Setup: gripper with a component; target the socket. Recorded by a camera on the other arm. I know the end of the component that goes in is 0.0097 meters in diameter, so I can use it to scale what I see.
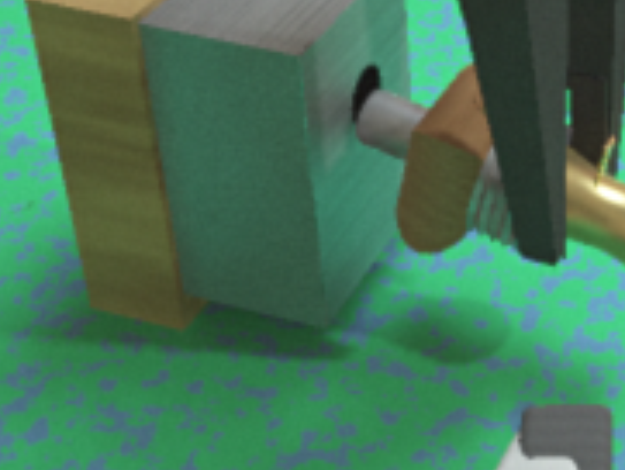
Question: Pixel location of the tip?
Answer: [367, 114]

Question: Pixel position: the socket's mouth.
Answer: [366, 95]

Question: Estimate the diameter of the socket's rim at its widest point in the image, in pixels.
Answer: 66

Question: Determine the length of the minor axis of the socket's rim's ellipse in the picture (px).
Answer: 27

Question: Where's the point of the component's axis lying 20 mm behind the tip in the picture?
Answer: [477, 160]

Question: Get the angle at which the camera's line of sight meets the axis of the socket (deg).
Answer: 66.6

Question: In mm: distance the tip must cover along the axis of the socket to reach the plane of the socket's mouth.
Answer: 1.7 mm

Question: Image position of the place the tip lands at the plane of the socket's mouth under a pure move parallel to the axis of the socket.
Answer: [358, 112]

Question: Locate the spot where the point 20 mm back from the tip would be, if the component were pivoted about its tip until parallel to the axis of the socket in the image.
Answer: [480, 137]

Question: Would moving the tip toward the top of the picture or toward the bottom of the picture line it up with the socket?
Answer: Up

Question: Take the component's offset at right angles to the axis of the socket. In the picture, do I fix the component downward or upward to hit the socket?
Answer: Fix it upward in the picture.

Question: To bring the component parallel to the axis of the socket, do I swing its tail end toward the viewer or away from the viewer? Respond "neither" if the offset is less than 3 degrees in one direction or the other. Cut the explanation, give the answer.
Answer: Toward

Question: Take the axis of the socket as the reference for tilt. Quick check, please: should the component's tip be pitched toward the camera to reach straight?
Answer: No

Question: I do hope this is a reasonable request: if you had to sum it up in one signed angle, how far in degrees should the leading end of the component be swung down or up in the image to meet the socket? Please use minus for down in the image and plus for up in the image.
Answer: -10.7°

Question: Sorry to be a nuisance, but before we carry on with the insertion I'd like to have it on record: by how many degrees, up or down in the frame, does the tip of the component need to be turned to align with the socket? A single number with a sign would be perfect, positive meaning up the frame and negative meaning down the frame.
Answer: -10.7°

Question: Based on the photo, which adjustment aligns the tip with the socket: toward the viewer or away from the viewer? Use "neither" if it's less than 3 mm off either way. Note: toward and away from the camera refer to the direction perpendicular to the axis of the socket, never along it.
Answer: neither
